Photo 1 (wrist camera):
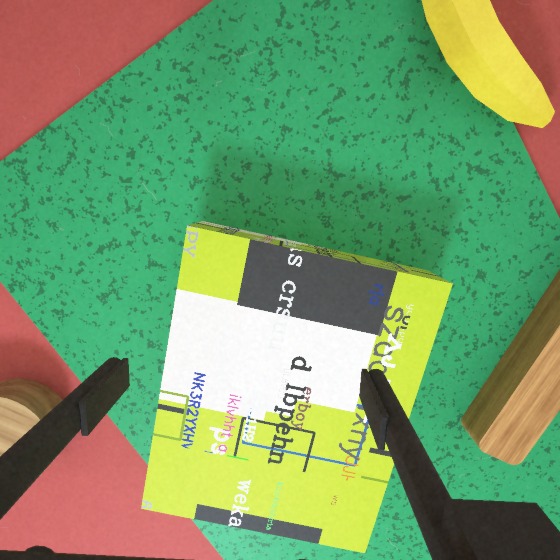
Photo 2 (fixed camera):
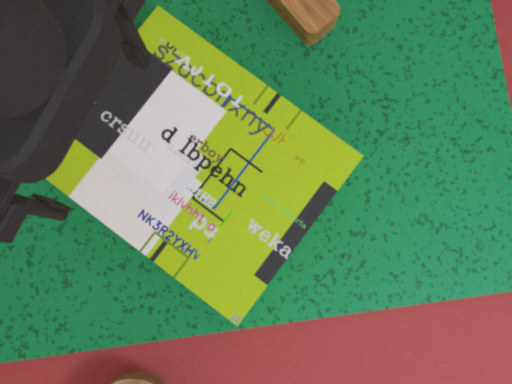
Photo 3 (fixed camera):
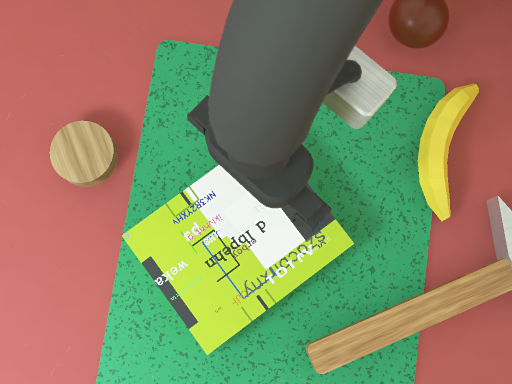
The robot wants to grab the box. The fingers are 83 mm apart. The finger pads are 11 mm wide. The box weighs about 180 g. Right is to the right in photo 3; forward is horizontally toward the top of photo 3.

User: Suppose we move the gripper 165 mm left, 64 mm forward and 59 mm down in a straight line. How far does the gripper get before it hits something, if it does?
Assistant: All the way
